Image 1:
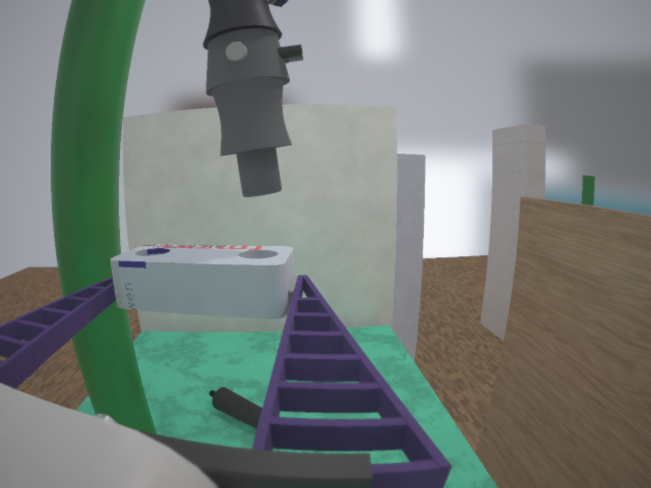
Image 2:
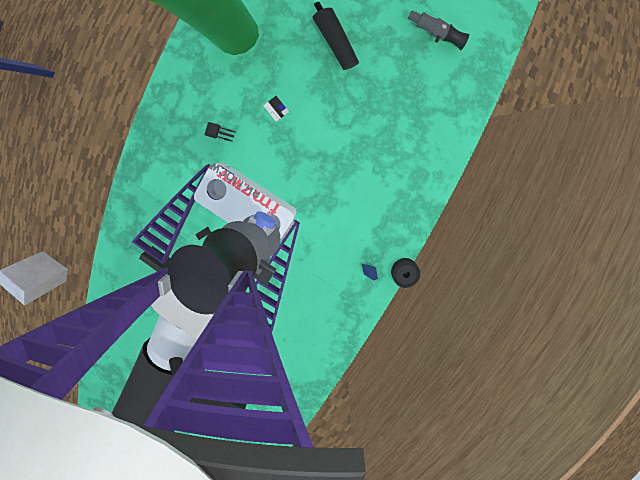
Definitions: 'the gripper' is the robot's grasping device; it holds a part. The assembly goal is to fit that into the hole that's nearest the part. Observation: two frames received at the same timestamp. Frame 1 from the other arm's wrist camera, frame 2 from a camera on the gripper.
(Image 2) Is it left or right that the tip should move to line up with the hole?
left
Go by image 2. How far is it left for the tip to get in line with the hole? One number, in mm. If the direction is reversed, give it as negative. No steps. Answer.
2.5
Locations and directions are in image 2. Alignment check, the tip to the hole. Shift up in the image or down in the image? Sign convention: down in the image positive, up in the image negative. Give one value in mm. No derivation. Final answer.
0.7
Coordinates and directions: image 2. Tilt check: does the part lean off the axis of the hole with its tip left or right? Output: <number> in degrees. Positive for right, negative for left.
9
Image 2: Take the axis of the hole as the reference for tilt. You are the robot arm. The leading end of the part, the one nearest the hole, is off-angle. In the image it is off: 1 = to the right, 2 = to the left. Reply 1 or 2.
1
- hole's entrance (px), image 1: x=258, y=254
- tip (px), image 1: x=262, y=193
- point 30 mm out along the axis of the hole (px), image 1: x=256, y=175
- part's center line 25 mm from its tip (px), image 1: x=253, y=128
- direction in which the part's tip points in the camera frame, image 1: [0.12, 0.96, 0.26]
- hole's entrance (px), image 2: x=269, y=224
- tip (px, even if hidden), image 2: x=267, y=230
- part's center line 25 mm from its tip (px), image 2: x=254, y=240
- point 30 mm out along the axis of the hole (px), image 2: x=262, y=234
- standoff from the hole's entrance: 23.2 mm
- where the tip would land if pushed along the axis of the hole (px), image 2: x=273, y=223
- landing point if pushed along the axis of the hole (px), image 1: x=263, y=253
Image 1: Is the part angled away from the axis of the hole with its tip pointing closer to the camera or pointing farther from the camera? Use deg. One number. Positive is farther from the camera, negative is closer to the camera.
3
